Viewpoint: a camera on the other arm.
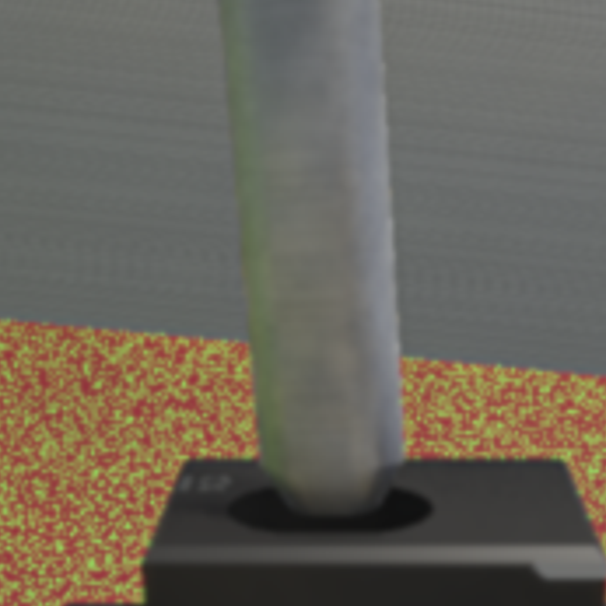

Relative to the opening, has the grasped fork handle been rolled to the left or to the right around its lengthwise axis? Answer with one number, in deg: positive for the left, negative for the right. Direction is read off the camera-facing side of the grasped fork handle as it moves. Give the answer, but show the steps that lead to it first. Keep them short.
Across its leading end, its midline runs from [293, 507] to [378, 506]
Matched to the opening, that would run from [292, 509] to [378, 504]
So it's rolled about 11° to the left
Answer: +11
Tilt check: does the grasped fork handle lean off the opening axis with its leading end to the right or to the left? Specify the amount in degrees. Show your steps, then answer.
Leading end at [335, 506]
30 mm back along its center line: [307, 116]
If it were straight, that would be at [331, 116]
The difference has a component of 24.2 px to the left
At about 13.61 px/mm, that's 24.2 / 13.61 = 1.8 mm
Its back end leans asin(1.8 / 30) = 3° that way, so its leading end points to the right
Answer: Right, 3°
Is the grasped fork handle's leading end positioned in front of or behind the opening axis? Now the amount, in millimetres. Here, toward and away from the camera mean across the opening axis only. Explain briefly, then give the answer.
Leading end at [335, 506], opening at [330, 507]
Gap along the axis ≈ 0.9 mm
Pushed straight in, it lands at [335, 517]
Its miss has a component of 9.5 px toward the viewer
Scale that way ≈ 4.04 px/mm
Offset = 9.5 / 4.04 = 2.4 mm
Answer: In front, 2.4 mm
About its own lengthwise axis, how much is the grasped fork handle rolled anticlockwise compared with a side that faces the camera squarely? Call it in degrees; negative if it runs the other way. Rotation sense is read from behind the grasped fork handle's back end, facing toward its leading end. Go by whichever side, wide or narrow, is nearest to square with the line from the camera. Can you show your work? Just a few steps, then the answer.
Across its leading end, its midline runs from [293, 507] to [378, 506]
Square to the camera, that would run from [292, 510] to [378, 503]
So it's rolled about 13° clockwise
Answer: -13
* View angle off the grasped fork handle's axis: 75°
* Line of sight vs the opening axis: 71°
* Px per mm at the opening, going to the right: 12.1
